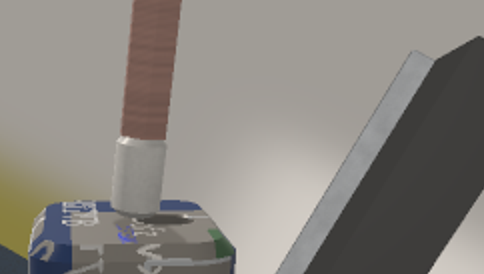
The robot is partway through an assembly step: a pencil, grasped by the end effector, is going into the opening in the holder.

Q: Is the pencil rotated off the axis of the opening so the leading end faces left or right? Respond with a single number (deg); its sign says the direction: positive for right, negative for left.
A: -5.6
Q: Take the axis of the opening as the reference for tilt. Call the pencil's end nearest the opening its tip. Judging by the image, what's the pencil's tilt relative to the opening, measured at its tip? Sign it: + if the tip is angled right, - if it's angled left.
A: -5.6°
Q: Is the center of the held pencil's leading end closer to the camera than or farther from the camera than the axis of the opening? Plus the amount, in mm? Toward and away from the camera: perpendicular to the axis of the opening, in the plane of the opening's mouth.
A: 0.5 mm farther
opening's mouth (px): (165, 219)
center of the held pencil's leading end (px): (134, 213)
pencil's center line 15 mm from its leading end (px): (145, 109)
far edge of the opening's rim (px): (165, 214)
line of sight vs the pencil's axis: 75.9°
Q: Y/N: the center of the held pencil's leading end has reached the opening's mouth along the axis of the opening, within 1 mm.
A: yes
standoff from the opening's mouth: 0.7 mm
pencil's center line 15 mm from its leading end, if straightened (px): (135, 108)
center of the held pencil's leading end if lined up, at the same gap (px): (165, 214)
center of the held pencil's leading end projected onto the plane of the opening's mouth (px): (134, 218)
